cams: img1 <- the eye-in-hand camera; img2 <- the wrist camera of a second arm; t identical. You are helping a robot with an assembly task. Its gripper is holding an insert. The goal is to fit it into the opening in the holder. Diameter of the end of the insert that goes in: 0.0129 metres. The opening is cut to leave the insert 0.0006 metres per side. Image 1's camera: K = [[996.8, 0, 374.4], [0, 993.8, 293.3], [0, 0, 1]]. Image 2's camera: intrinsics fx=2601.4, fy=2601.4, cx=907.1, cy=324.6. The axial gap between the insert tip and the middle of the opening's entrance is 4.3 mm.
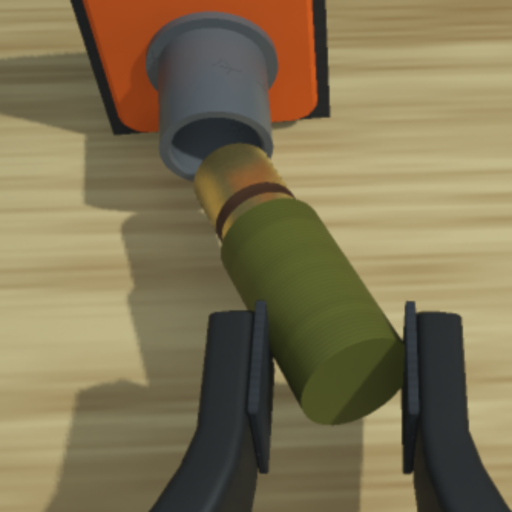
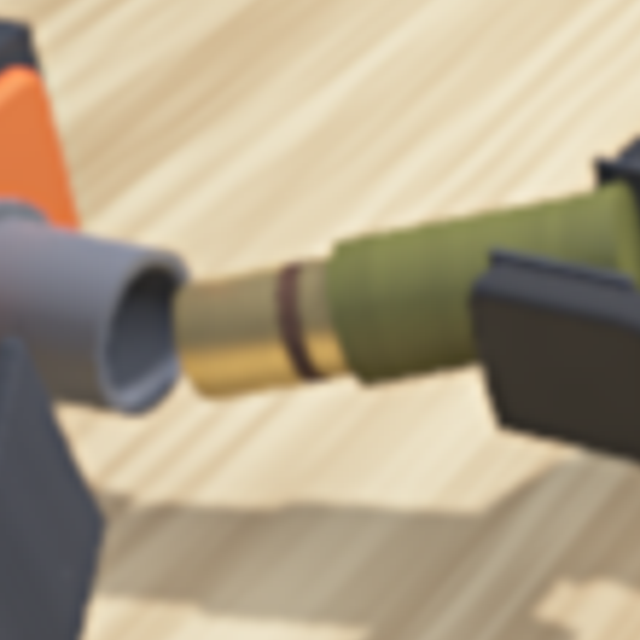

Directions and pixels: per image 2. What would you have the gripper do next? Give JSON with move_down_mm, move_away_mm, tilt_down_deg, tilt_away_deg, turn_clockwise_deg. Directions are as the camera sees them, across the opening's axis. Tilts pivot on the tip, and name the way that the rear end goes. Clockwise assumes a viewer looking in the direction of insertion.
{"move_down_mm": 0.1, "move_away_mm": -2.5, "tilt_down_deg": 21, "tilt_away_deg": -7, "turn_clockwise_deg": 0}
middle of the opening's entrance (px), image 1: (216, 149)
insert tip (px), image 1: (231, 175)
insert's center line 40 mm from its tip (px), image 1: (337, 349)
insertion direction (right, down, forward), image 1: [-0.12, -0.85, 0.52]
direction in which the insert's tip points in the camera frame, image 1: [-0.44, -0.65, 0.62]
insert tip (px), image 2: (199, 342)
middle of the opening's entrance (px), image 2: (149, 333)
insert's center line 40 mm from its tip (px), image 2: (575, 272)
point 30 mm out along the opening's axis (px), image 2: (412, 387)
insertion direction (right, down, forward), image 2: [-0.95, -0.18, 0.28]
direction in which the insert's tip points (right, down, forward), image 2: [-0.98, 0.18, 0.12]
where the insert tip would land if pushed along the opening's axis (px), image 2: (163, 335)
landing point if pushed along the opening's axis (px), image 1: (230, 154)
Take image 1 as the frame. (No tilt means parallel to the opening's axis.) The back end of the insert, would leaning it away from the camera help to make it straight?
Yes
